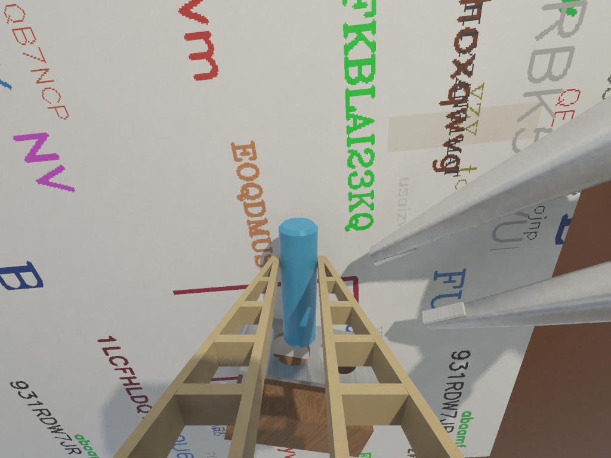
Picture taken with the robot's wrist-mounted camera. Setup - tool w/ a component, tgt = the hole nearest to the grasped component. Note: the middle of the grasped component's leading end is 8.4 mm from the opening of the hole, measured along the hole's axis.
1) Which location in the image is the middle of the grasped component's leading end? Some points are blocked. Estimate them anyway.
(299, 336)
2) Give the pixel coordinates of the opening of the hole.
(290, 347)
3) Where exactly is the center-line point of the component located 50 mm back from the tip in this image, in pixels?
(298, 274)
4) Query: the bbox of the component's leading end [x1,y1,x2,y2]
[286, 326, 312, 347]
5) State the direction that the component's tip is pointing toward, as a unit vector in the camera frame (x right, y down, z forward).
[0.00, 0.90, 0.43]
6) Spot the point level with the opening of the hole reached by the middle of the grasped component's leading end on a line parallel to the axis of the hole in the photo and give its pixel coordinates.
(296, 345)
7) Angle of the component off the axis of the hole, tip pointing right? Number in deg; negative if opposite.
13
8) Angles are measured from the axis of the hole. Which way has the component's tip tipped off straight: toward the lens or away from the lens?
Away from the lens, by 3°.
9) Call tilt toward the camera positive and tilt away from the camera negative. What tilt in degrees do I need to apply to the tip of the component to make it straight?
+3°
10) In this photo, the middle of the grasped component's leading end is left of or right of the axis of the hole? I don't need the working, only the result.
right
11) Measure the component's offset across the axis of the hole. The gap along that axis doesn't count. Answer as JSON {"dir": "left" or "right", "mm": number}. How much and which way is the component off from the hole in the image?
{"dir": "right", "mm": 3}
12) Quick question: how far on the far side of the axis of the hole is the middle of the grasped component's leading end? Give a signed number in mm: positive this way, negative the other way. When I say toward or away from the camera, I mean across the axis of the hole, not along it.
4
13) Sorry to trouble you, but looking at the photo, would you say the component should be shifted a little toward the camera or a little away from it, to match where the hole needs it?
toward
